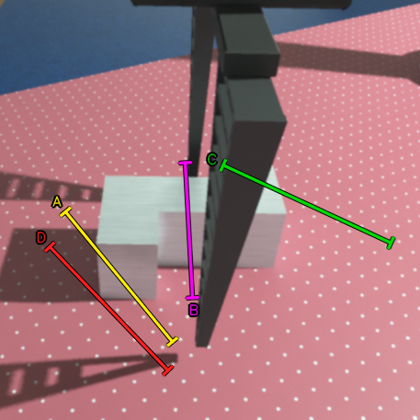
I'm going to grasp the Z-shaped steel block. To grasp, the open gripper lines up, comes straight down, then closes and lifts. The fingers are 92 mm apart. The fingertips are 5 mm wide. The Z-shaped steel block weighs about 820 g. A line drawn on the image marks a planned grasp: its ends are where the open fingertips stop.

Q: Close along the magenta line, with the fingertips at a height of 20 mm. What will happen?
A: It's held firmly, and lifts cleanly.
